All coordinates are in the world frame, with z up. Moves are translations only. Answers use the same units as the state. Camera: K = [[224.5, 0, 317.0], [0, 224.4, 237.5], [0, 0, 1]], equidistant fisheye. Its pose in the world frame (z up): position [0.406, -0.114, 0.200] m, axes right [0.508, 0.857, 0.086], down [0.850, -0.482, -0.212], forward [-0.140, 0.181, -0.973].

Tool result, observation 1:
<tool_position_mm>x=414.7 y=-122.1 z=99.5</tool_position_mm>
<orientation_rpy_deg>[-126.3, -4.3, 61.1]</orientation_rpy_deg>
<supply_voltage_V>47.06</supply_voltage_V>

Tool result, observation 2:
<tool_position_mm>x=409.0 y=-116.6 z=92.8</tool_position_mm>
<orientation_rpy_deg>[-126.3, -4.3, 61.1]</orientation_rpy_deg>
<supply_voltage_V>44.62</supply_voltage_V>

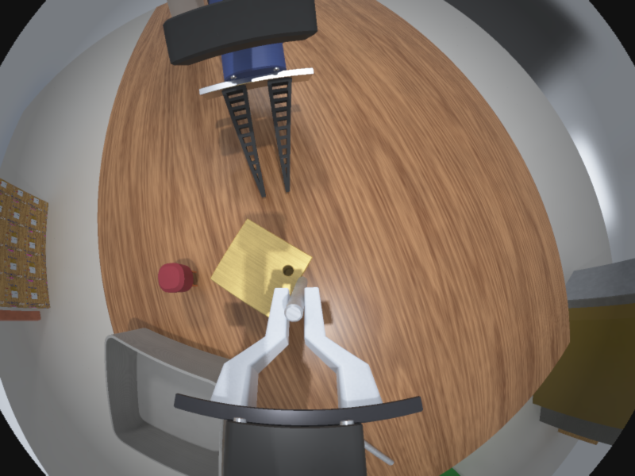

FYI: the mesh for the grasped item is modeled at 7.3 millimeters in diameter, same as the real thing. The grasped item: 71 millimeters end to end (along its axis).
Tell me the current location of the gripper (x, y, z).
x=409.0 y=-116.6 z=92.8
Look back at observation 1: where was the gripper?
x=414.7 y=-122.1 z=99.5
